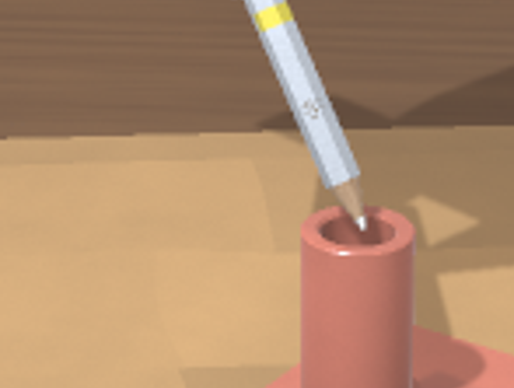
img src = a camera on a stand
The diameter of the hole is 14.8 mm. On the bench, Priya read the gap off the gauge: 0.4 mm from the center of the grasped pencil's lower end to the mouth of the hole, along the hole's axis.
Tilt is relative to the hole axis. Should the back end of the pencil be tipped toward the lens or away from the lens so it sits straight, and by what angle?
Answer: Toward the lens, 25°

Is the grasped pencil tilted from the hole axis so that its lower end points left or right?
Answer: Right

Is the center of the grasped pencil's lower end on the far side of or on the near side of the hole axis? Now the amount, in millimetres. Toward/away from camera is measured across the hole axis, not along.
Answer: Near side, 1.2 mm
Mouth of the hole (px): (358, 228)
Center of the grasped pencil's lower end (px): (364, 229)
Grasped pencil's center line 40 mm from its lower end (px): (281, 38)
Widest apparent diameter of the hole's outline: 76 px
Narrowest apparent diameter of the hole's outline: 33 px
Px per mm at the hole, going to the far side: 2.2
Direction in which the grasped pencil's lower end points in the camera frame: [0.38, 0.91, 0.14]
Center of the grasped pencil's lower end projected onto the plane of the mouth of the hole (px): (364, 231)
